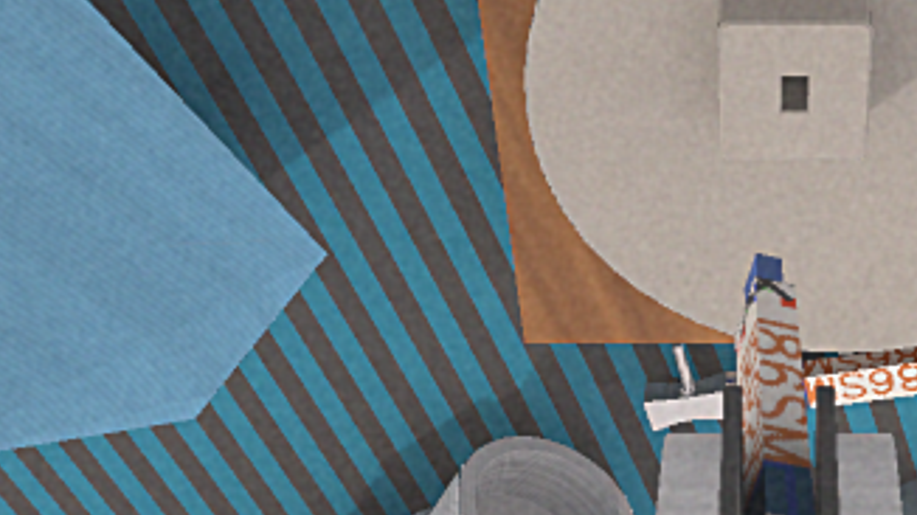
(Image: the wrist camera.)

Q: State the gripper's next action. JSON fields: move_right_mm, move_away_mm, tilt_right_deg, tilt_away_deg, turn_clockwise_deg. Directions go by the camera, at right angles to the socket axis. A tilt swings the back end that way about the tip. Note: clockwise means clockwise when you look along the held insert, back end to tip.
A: {"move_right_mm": 3.3, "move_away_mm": 2.5, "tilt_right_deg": -2, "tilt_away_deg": 8, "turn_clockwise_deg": -16}
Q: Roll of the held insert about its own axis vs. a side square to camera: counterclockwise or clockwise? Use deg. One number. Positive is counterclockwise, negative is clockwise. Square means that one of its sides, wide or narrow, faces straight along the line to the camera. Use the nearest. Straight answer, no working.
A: -19
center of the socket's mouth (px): (794, 94)
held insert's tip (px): (762, 272)
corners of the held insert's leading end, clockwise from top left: (755, 251), (781, 257), (769, 292), (744, 287)
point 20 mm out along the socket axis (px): (796, 201)
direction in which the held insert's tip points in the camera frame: [-0.04, -0.53, 0.85]
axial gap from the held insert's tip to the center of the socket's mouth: 34.6 mm
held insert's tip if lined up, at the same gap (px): (797, 292)
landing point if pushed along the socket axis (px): (765, 76)
